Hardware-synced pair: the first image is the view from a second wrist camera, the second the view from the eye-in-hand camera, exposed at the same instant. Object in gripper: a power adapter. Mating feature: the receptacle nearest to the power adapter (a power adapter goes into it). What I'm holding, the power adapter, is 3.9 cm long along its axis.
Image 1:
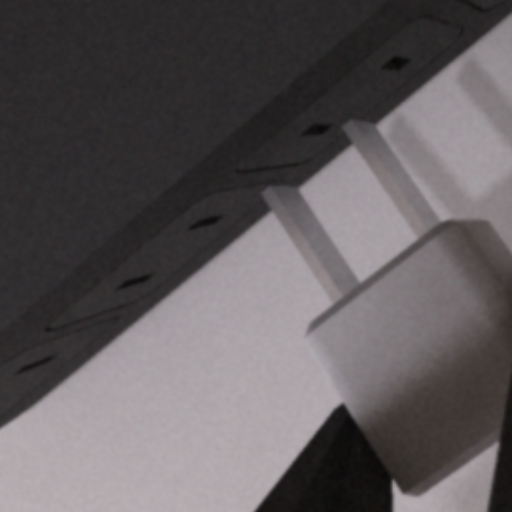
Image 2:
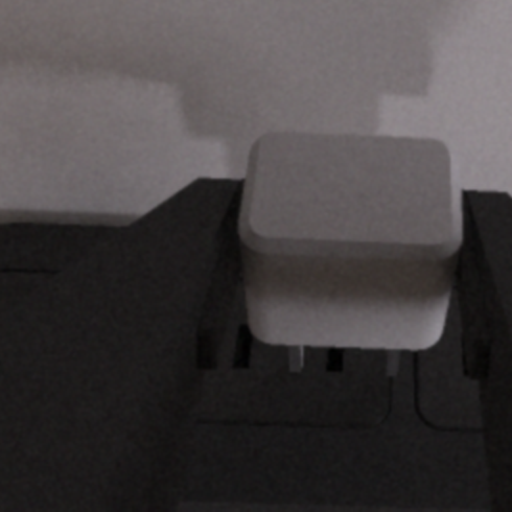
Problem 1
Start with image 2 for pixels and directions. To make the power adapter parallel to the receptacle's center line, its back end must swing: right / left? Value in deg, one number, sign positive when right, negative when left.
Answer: 0
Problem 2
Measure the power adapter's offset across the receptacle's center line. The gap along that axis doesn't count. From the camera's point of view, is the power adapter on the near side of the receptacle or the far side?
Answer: The near side.
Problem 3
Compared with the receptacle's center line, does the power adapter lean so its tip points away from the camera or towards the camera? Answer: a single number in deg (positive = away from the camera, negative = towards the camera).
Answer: 7
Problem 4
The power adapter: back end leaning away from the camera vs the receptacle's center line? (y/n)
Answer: no
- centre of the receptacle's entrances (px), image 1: (356, 97)
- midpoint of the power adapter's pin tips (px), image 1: (316, 155)
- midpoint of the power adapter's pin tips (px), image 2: (344, 352)
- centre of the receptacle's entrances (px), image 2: (289, 347)
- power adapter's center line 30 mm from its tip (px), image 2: (351, 232)
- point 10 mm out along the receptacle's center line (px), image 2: (288, 304)
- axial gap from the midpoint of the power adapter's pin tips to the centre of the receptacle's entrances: 2.8 mm
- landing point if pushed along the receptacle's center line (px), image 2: (344, 363)
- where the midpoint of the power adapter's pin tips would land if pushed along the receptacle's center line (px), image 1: (302, 136)
